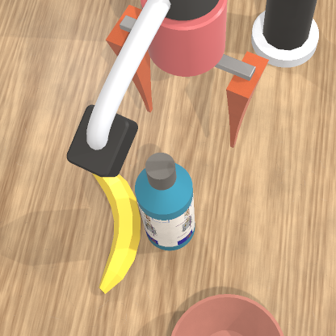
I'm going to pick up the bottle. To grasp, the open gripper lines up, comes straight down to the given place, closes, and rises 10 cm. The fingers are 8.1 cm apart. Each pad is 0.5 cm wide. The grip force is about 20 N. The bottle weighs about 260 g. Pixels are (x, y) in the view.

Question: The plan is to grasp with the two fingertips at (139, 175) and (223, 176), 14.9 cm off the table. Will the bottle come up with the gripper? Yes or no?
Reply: Yes
